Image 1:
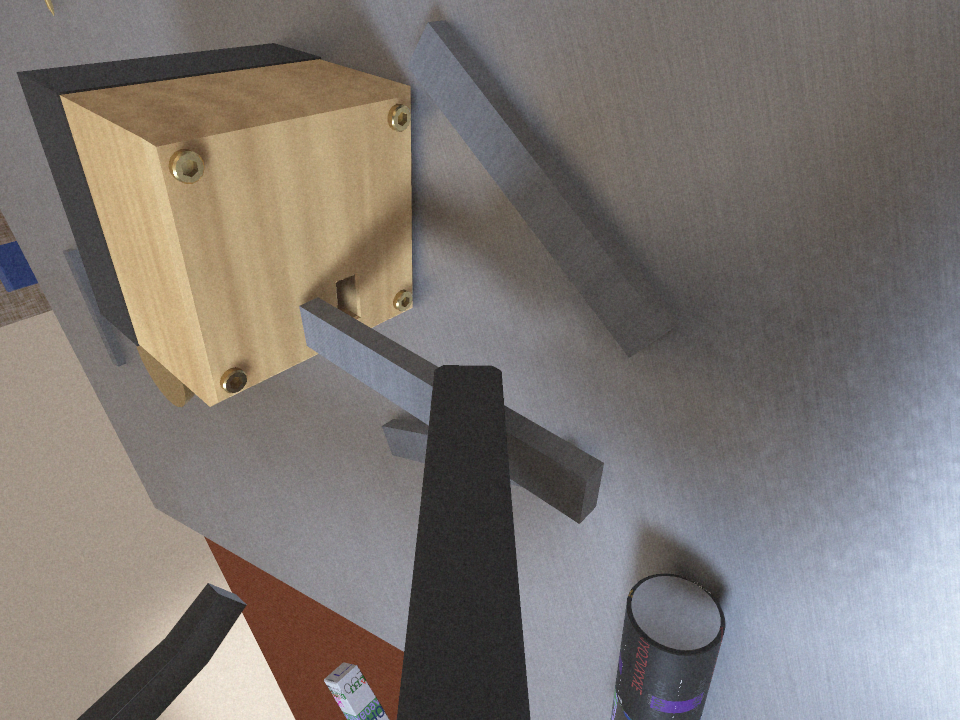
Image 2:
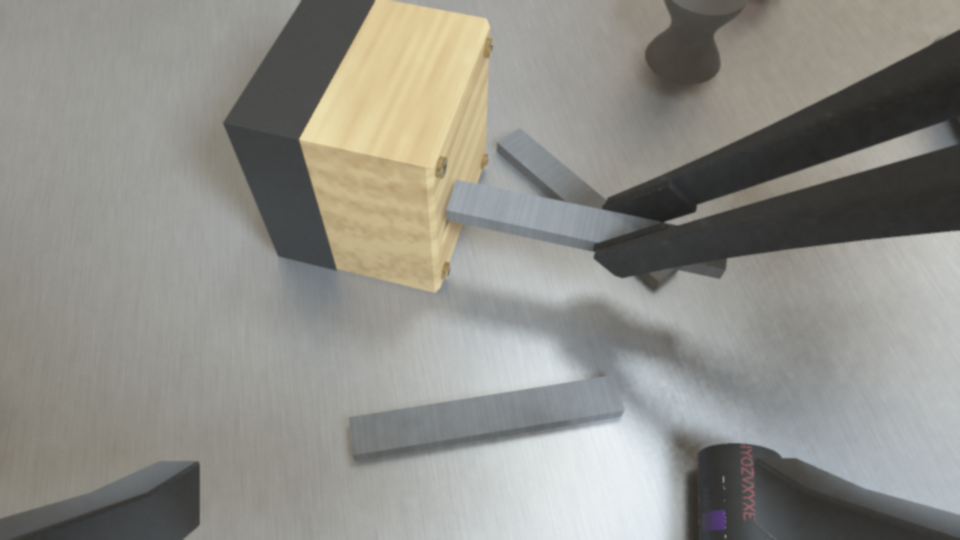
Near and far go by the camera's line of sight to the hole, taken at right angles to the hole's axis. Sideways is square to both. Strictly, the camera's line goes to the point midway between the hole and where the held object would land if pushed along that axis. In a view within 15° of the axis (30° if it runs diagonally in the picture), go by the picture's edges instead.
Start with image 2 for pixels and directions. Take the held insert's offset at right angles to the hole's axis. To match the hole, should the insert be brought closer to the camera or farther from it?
Farther

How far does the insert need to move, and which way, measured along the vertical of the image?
6.5 mm toward the bottom
